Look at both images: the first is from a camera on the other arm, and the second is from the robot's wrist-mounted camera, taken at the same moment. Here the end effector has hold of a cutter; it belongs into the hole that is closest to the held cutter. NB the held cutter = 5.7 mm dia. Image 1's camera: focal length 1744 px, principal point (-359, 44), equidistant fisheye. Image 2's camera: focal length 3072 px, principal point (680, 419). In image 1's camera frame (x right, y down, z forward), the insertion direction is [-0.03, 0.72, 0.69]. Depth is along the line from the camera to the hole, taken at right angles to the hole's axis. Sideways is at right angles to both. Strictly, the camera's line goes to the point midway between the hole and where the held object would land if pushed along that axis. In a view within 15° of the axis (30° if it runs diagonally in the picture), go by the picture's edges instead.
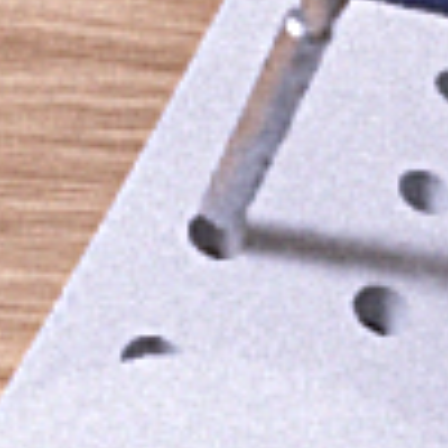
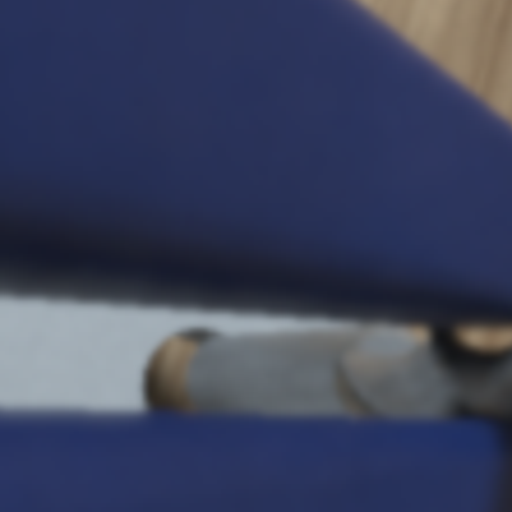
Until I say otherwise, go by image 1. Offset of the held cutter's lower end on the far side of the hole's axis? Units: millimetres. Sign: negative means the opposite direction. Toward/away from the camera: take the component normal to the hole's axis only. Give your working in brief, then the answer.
Image 1: leading end at (220, 212), hole at (218, 235)
Image 2: leading end at (227, 379), hole at (200, 388)
Let g be the gap along the axis, d the offset away from image 1's camera, and s the offset to the right in image 1
s ≈ -0.8 mm
In image 1 it looks 2.5 mm out along the axis: 0.69 g + 0.72 d = 2.5
In image 2 it looks -0.1 mm across the axis (down is positive): 0.86 d + 0.51 s = -0.1
Solving: g = 3.2 mm, d = 0.4 mm
=> 0.4
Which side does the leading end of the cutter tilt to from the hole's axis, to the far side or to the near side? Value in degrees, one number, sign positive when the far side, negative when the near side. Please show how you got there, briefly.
If it were straight, the cutter would be seen about 45° from end-on
It's seen about 47° from end-on
Its rear end leans 47 - 45 = 2° to the far side, so its leading end points to the near side
=> -2
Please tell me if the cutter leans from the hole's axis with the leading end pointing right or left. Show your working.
Leading end at (220, 212)
30 mm back along its center line: (309, 24)
If it were straight, that would be at (292, 24)
The difference has a component of 16.1 px right
At about 9.36 px/mm, that's 16.1 / 9.36 = 1.7 mm
Its rear end leans asin(1.7 / 30) = 3° that way, so its leading end points left
=> Left
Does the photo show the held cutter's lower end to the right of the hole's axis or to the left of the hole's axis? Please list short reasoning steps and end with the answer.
Leading end at (220, 212), hole at (218, 235)
Gap along the axis ≈ 3.4 mm
Pushed straight in, it lands at (213, 231)
Its miss has a component of 6.4 px left
Scale that way ≈ 8.34 px/mm
Offset = 6.4 / 8.34 = 0.8 mm
=> Left
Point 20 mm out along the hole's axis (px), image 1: (264, 117)
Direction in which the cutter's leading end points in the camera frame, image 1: [-0.09, 0.72, 0.69]
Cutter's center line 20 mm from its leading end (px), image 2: (326, 377)
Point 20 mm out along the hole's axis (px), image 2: (300, 364)
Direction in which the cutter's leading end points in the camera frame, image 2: [-0.41, -0.01, 0.91]
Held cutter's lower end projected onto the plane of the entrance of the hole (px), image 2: (212, 383)
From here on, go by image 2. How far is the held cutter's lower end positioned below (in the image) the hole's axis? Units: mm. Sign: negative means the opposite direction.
-0.1
